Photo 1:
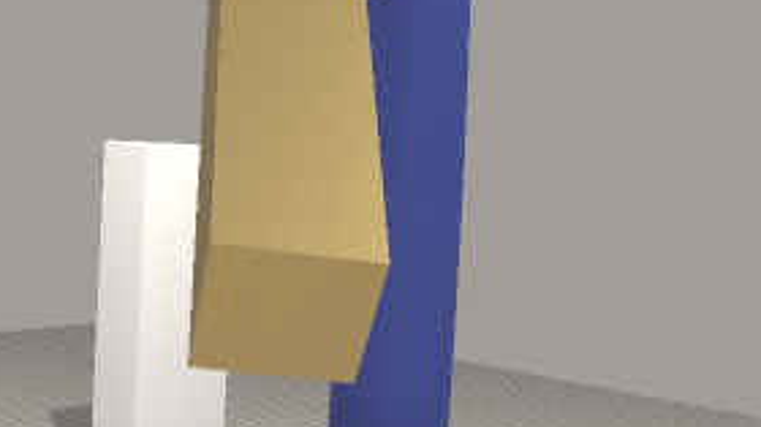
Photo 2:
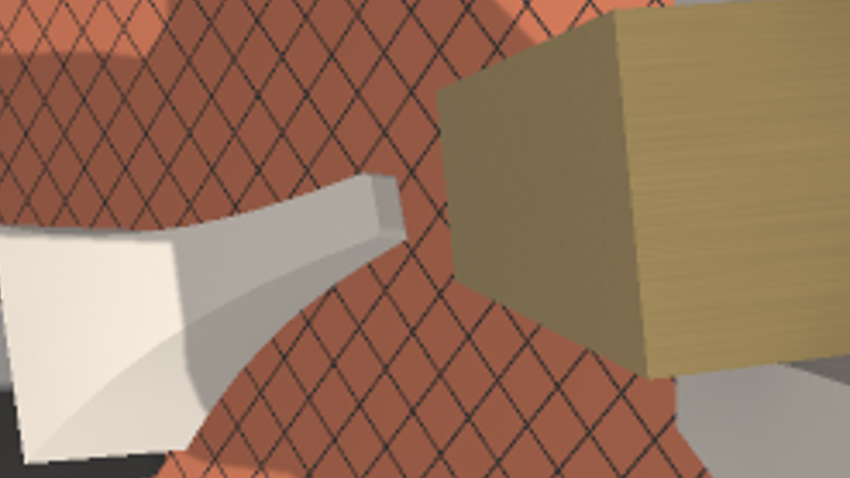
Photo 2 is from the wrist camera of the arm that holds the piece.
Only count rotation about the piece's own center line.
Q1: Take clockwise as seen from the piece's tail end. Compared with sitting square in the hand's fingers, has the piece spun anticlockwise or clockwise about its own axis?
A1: Anticlockwise
